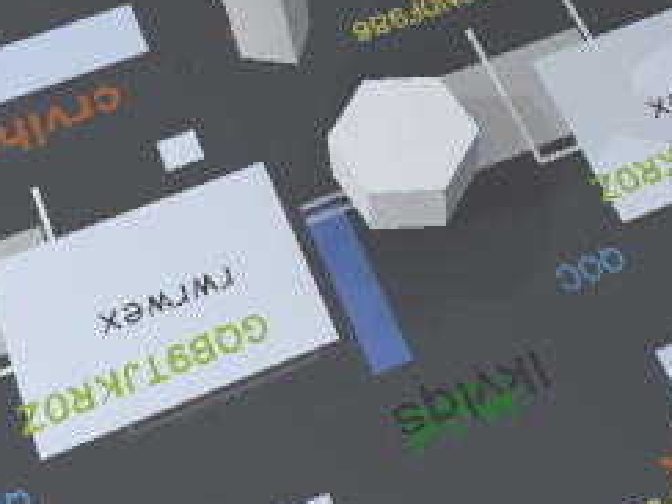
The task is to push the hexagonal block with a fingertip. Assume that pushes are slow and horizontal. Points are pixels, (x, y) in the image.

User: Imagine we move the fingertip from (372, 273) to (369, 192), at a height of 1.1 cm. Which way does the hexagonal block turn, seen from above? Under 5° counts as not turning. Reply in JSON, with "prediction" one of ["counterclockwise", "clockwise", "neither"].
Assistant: {"prediction": "clockwise"}
